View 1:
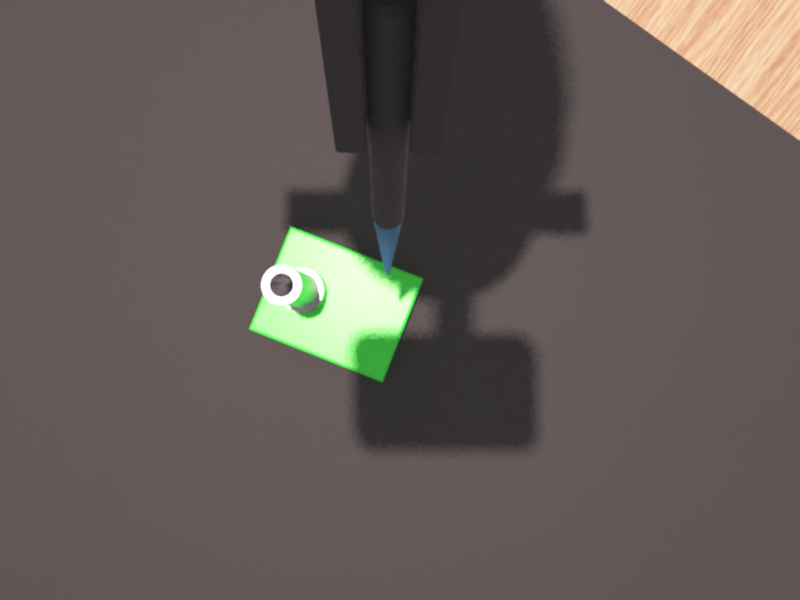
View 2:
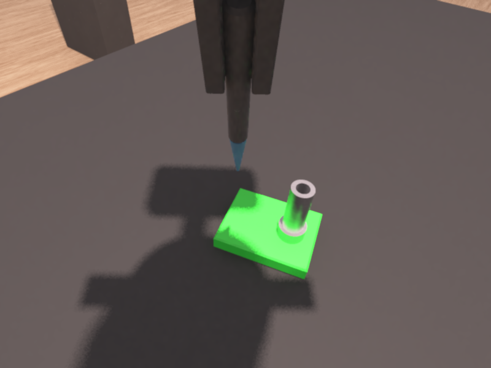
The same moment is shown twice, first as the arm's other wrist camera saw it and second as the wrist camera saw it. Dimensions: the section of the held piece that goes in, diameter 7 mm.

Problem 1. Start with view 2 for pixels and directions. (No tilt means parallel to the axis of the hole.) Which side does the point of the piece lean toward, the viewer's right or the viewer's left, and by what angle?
The viewer's left, 2.0°

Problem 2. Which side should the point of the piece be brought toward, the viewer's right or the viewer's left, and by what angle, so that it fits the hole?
The viewer's right, 2.0°

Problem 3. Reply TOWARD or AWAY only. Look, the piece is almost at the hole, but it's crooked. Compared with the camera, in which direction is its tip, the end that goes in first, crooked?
AWAY

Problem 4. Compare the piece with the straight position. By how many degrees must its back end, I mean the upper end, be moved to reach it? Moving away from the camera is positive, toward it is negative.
+20.6°

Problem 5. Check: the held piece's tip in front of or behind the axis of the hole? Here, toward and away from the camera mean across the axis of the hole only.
In front

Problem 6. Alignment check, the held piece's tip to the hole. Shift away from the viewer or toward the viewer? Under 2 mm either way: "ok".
Away
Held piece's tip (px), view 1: [387, 272]
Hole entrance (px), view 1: [281, 284]
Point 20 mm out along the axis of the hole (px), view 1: [264, 280]
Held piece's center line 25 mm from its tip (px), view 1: [387, 228]
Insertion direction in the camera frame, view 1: [0.01, 0.03, 1.00]
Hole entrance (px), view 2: [303, 188]
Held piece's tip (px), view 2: [237, 169]
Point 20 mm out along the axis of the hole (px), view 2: [311, 160]
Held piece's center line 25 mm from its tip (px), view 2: [238, 143]
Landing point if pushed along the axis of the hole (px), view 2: [236, 190]
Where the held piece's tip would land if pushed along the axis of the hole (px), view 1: [389, 276]

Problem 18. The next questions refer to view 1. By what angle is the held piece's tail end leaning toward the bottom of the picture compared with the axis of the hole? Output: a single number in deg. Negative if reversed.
-20.5
